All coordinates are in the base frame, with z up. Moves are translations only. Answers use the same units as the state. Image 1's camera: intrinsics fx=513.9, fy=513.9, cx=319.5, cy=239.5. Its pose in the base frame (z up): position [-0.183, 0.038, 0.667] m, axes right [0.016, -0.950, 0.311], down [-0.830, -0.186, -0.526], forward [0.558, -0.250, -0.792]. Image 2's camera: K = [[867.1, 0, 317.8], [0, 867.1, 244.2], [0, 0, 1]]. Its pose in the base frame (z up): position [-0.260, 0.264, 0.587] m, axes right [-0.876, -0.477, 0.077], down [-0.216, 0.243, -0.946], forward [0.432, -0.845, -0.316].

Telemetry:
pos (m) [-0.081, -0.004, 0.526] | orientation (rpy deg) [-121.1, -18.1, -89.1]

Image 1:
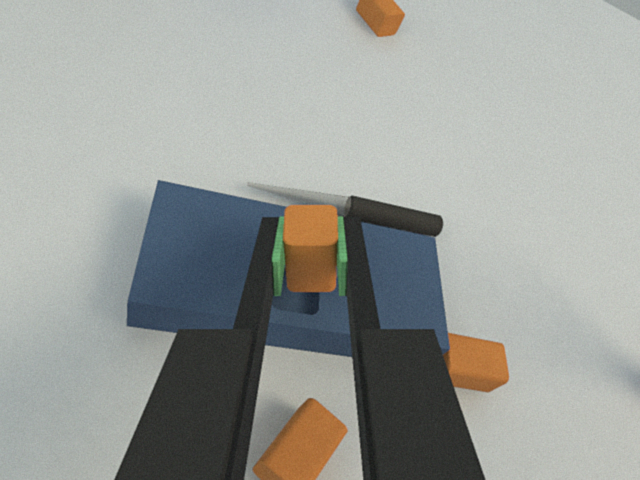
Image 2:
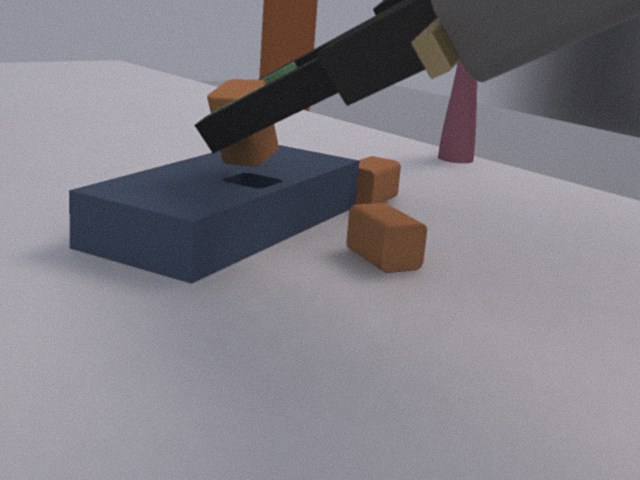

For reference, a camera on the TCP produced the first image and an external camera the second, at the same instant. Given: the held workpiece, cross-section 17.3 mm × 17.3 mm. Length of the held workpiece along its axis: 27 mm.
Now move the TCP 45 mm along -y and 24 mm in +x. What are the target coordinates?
[-0.057, -0.049, 0.526]
